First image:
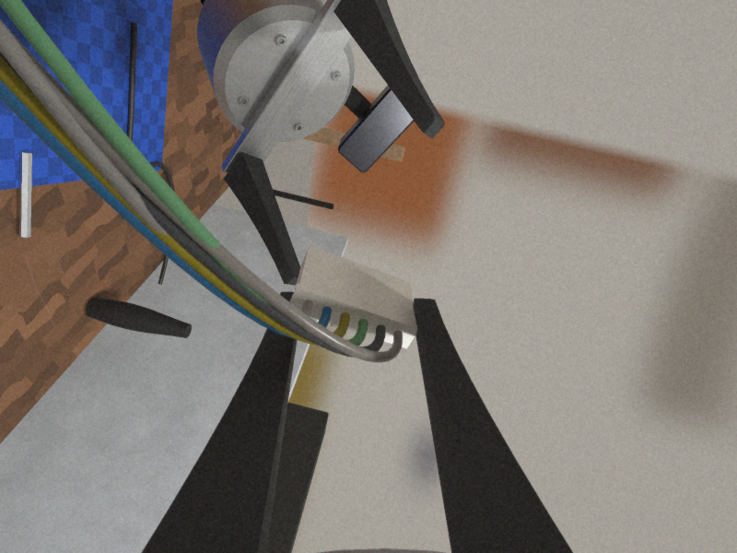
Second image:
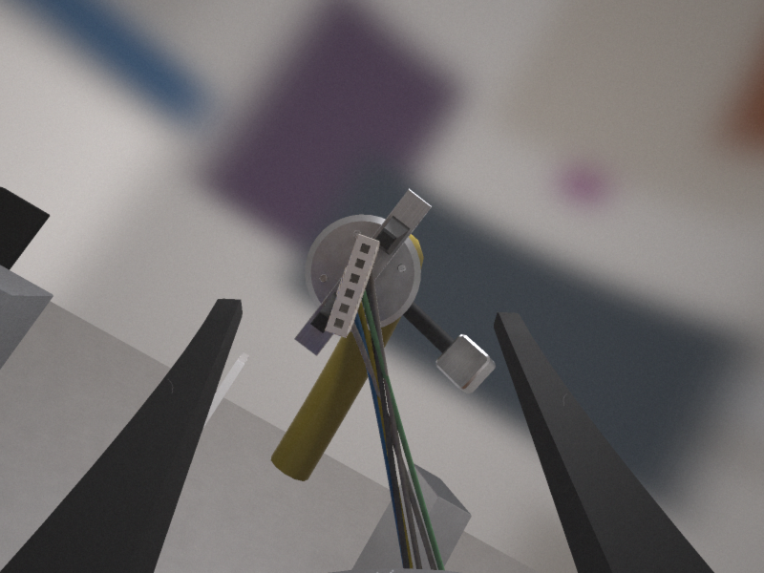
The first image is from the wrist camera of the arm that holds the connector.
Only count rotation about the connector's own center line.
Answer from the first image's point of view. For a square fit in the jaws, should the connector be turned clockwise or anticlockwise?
anticlockwise
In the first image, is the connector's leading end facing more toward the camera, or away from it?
away
